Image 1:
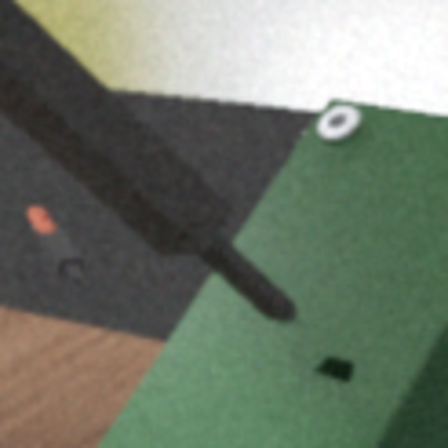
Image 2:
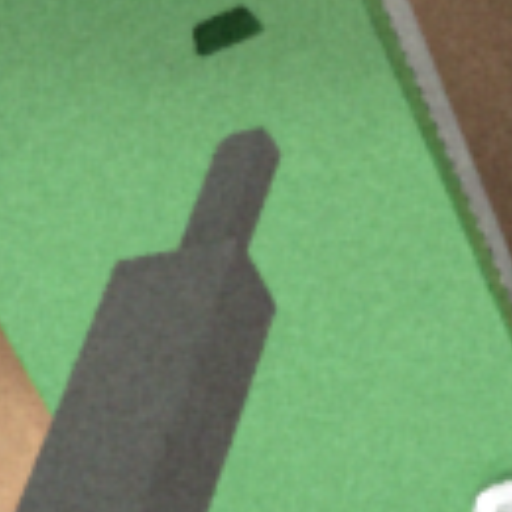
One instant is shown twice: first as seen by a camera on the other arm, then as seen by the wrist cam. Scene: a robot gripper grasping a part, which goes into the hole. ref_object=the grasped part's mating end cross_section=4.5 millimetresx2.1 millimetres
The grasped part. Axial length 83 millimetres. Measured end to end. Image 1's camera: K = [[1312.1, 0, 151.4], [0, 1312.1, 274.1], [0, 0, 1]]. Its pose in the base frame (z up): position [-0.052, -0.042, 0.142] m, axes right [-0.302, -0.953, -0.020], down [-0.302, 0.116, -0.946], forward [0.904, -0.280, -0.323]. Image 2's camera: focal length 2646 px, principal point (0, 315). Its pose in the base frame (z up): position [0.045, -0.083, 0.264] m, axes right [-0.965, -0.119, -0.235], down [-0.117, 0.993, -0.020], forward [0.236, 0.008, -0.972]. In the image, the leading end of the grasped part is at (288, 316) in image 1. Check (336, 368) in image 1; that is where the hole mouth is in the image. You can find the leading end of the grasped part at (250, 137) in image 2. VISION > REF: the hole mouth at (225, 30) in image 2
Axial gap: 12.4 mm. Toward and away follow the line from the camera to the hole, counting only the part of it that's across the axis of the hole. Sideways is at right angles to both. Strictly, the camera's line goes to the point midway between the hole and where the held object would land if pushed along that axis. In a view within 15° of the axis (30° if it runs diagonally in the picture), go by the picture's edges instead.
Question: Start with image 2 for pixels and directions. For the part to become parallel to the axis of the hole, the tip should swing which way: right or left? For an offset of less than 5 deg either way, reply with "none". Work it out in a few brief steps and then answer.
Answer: Tip at (250, 137)
30 mm back along its center line: (130, 461)
If it were straight, that would be at (310, 408)
The difference has a component of 189.2 px left
At about 17.55 px/mm, that's 189.2 / 17.55 = 10.8 mm
Its tail end leans asin(10.8 / 30) = 21° that way, so its tip points right
Answer: left
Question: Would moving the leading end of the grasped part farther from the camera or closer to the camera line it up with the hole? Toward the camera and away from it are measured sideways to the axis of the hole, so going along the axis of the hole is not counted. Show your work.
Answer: Image 2: tip at (250, 137), hole at (225, 30)
Image 1: tip at (288, 316), hole at (336, 368)
Let g be the gap along the axis, d the offset away from image 2's camera, and s the offset to the right in image 2
s ≈ 0.1 mm
In image 2 it looks 7.2 mm out along the axis: 0.48 g + 0.87 d = 7.2
In image 1 it looks 7.5 mm out along the axis: 0.64 g - 0.28 d - 0.72 s = 7.5
Solving: g = 12.4 mm, d = 1.4 mm
Answer: closer
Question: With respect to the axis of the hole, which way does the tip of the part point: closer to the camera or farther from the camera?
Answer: closer
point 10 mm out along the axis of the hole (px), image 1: (304, 319)
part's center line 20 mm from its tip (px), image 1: (161, 199)
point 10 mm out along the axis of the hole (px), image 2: (240, 102)
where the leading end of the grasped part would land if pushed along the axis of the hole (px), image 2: (230, 46)
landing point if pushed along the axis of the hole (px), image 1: (329, 377)
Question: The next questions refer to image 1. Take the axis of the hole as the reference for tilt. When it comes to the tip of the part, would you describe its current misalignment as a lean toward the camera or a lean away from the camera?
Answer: Toward
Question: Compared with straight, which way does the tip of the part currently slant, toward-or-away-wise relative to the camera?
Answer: Toward the camera
